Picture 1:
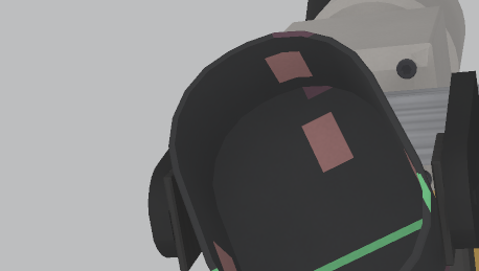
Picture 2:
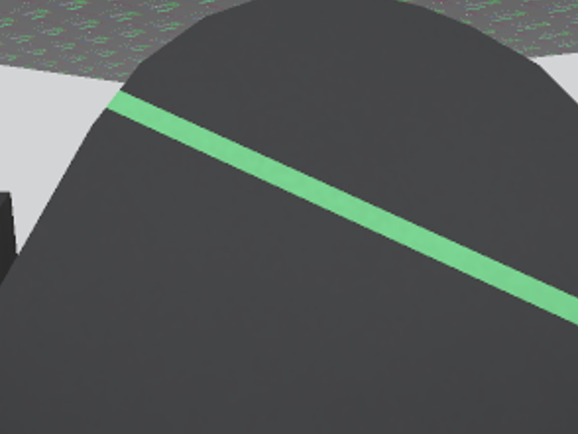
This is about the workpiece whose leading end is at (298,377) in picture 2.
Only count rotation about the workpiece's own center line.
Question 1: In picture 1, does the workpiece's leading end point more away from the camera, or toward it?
Toward

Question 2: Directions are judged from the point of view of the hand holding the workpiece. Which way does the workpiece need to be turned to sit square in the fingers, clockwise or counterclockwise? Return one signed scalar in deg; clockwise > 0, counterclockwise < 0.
-24

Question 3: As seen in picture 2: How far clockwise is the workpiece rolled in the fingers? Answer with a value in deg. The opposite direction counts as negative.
24

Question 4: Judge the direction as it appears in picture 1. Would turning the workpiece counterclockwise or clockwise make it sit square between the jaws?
Clockwise
